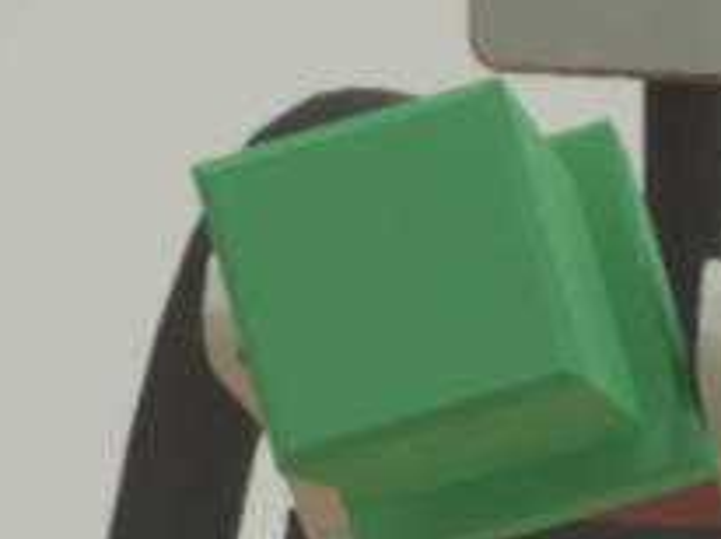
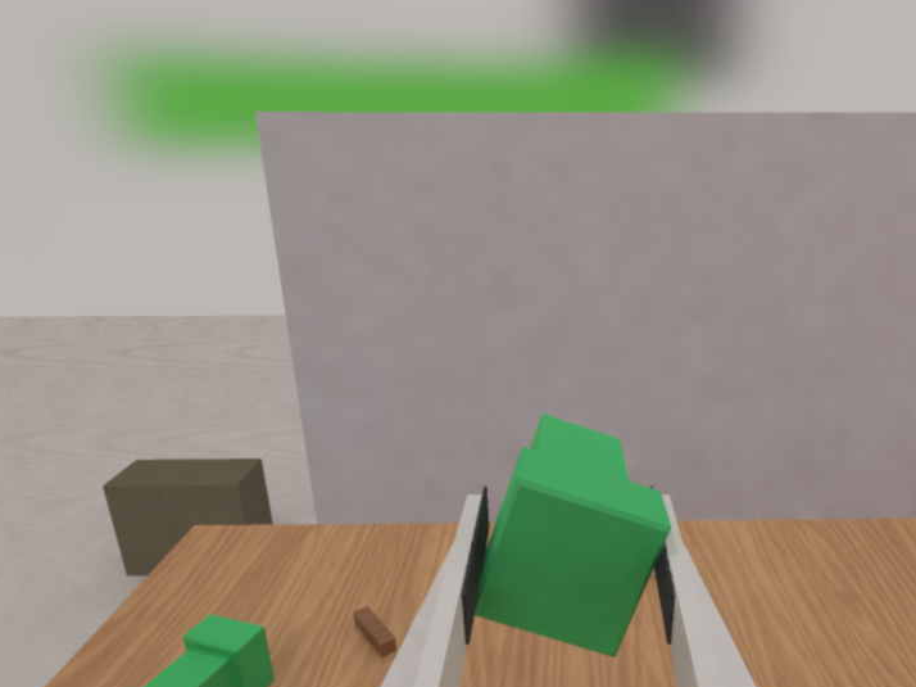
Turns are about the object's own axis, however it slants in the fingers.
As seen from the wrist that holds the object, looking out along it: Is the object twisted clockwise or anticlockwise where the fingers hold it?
Clockwise
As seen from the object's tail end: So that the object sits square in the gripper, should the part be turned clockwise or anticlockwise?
Anticlockwise
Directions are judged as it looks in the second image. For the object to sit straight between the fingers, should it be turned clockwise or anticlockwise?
Anticlockwise
